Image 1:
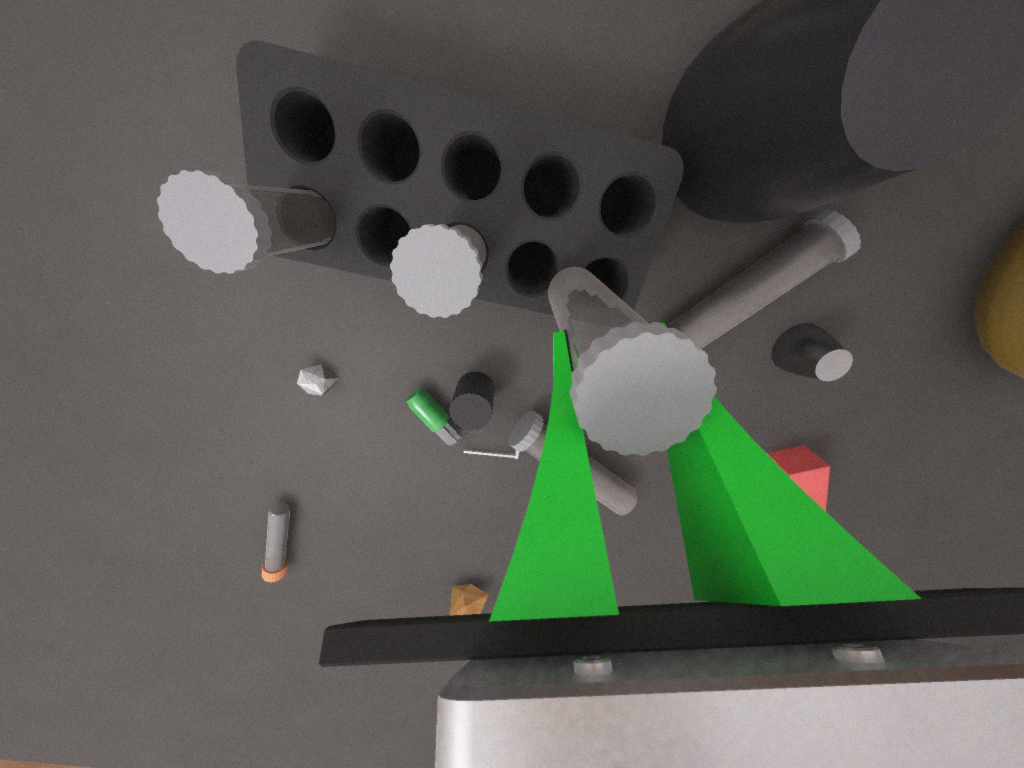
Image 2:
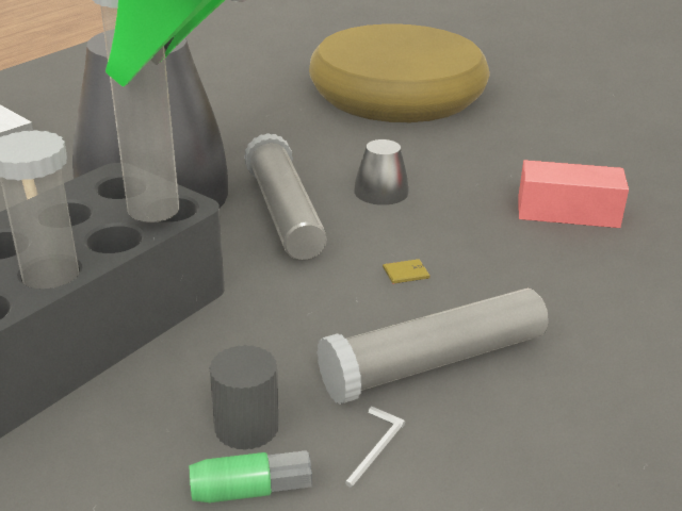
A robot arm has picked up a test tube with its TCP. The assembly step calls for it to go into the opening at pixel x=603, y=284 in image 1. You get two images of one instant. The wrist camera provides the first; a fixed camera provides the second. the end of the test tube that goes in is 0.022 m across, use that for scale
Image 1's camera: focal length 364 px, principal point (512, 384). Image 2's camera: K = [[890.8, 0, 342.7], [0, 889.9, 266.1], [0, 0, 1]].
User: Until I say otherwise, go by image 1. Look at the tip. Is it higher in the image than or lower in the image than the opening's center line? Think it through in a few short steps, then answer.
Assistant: Tip at (572, 292), opening at (603, 284)
Gap along the axis ≈ 6.6 mm
Pushed straight in, it lands at (570, 289)
Its miss has a component of 4.4 px toward the bottom of the picture
Scale that way ≈ 2.23 px/mm
Offset = 4.4 / 2.23 = 2.0 mm
So: Lower
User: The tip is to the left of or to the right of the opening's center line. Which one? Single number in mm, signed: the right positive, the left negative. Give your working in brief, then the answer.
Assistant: Tip at (572, 292), opening at (603, 284)
Gap along the axis ≈ 6.6 mm
Pushed straight in, it lands at (570, 289)
Its miss has a component of 32.5 px to the left
Scale that way ≈ 2.19 px/mm
Offset = 32.5 / 2.19 = 14.8 mm
So: -14.8
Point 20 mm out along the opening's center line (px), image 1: (614, 294)
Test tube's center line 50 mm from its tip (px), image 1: (595, 325)
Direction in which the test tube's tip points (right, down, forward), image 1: [0.01, -0.44, 0.90]
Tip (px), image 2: (153, 210)
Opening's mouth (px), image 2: (170, 208)
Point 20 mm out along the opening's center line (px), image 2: (166, 168)
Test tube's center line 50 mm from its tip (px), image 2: (141, 102)
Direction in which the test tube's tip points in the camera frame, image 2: [-0.02, 0.84, 0.55]
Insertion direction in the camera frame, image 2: [-0.02, 0.84, 0.55]
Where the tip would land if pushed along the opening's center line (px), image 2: (155, 223)
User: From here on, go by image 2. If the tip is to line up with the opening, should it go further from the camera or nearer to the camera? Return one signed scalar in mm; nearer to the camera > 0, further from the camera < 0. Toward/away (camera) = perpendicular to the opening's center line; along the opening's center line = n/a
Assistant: -12.9
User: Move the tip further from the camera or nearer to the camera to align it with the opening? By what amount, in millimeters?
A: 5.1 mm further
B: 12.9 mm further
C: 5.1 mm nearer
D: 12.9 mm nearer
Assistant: B
